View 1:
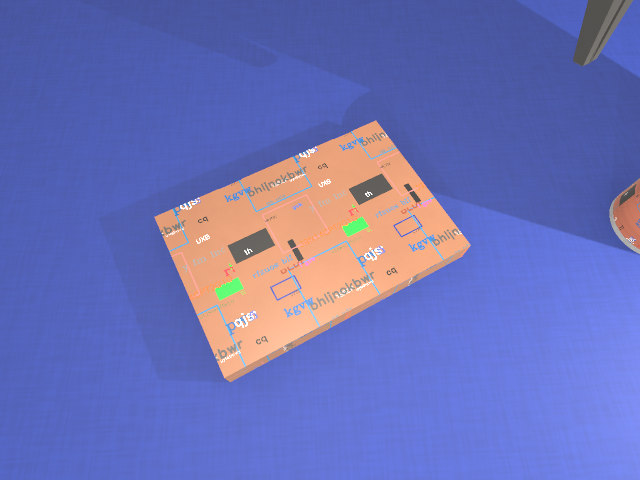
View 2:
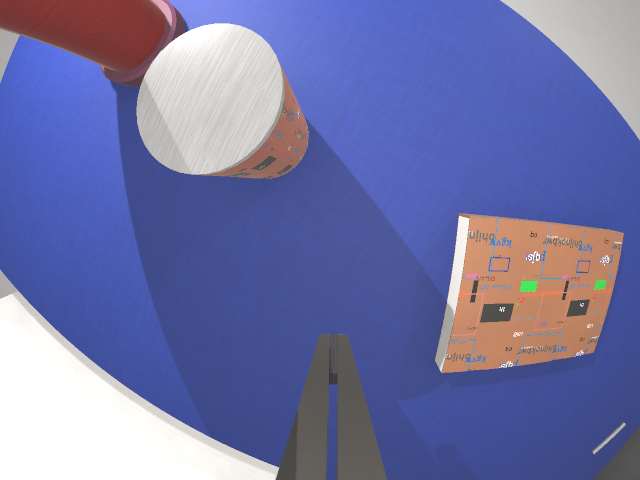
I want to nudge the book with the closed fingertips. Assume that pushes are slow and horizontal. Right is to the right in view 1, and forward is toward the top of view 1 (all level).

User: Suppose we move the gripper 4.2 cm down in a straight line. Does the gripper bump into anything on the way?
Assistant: No
